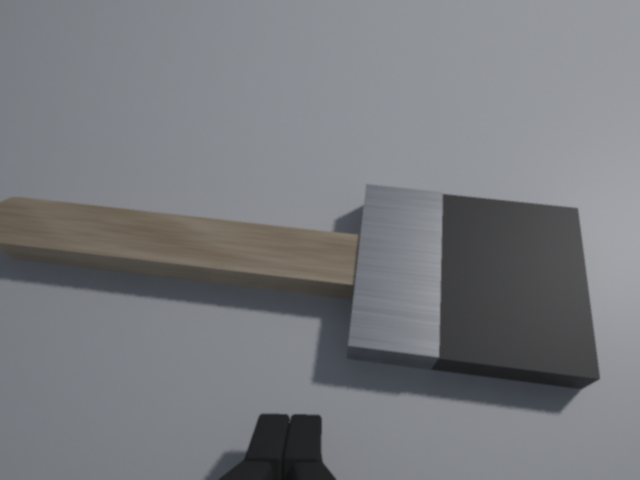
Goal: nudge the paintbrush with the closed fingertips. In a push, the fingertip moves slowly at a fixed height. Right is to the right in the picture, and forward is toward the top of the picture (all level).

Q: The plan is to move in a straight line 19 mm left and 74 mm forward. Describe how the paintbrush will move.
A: It slides, and turns clockwise by about 20° (seen from above).

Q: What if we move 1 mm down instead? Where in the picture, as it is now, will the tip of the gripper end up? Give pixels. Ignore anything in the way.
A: (290, 438)
